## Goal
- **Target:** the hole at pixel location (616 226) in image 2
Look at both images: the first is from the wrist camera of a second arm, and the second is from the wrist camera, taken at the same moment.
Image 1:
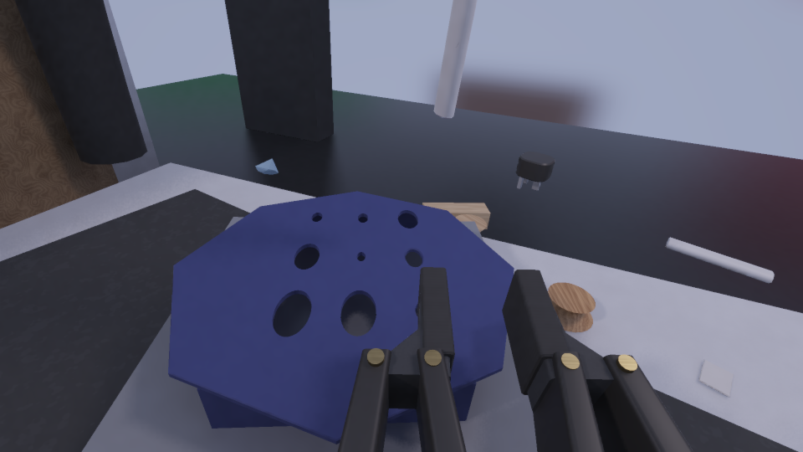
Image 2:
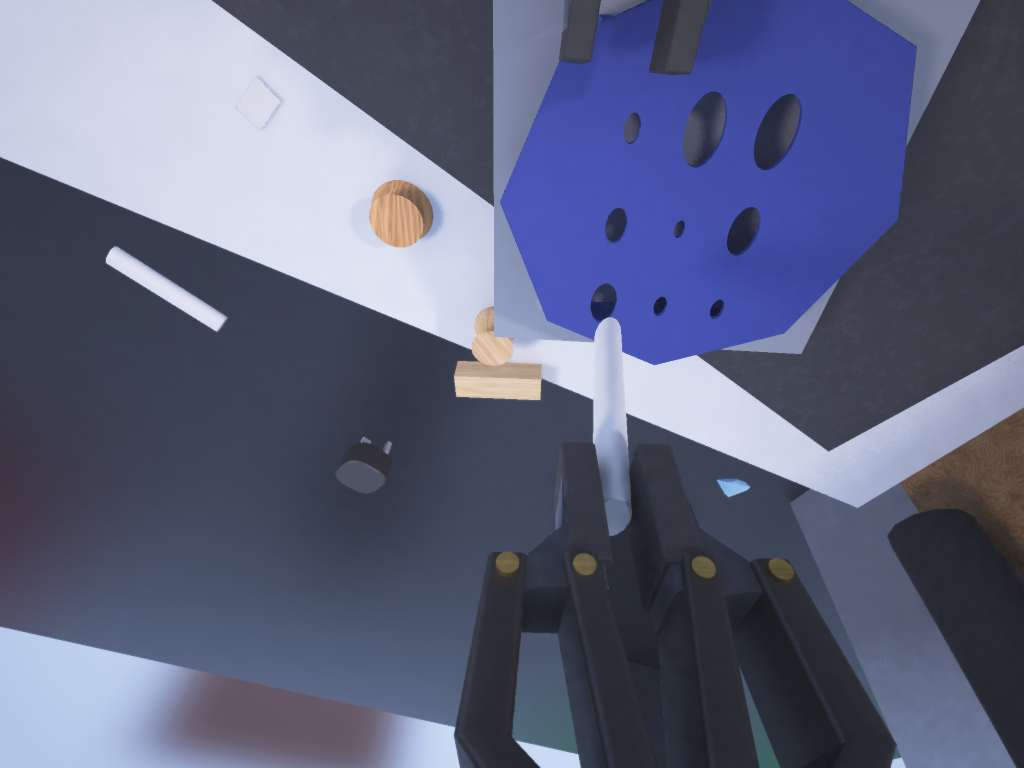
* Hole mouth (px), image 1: [414, 257]
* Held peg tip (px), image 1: [443, 114]
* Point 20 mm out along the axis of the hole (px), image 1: [416, 227]
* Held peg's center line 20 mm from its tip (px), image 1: [451, 69]
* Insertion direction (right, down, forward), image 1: [-0.06, 0.85, 0.53]
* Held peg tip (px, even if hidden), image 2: [607, 335]
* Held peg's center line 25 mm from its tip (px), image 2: [608, 378]
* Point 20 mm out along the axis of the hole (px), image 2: [620, 244]
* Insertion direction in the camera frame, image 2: [0.07, -0.65, 0.76]
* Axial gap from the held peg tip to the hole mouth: 78.2 mm
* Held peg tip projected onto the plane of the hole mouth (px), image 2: [594, 245]
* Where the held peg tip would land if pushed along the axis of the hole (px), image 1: [427, 247]
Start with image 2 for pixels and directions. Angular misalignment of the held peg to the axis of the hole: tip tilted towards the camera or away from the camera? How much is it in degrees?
1.2° away
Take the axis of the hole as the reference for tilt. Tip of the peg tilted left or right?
Right
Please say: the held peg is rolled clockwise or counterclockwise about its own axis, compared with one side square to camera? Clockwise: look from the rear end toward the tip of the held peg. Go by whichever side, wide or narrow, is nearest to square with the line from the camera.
Clockwise
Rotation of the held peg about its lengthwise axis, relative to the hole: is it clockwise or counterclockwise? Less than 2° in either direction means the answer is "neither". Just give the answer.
neither
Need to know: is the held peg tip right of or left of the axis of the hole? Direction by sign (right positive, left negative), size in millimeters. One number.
-11.7
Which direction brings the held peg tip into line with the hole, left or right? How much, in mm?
11.7 mm right
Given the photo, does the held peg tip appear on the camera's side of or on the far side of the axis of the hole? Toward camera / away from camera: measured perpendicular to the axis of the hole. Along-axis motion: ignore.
Far side
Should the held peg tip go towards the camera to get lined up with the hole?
Yes
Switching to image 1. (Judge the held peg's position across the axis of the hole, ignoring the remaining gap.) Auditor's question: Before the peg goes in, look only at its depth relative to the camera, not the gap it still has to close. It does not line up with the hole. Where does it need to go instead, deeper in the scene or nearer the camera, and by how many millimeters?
Nearer the camera, 11.5 mm
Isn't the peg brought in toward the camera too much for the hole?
No
